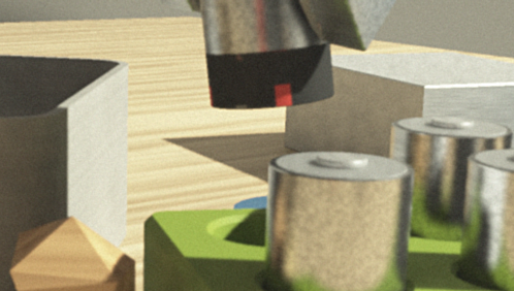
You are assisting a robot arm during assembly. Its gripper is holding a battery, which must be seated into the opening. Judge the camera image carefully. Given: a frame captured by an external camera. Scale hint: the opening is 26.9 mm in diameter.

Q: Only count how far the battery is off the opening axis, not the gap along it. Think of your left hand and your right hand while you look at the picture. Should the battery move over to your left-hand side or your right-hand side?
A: It should move over to the right-hand side.
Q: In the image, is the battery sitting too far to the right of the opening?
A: No
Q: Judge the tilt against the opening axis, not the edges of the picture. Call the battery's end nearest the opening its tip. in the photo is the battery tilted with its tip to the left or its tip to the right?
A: right
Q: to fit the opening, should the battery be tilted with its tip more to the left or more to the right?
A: left
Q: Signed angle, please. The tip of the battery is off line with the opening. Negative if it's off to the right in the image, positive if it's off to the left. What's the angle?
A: -7°
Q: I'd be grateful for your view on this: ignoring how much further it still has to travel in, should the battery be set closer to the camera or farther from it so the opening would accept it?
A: closer
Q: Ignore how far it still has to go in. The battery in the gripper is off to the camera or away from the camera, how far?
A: Away from the camera, 2.1 mm.
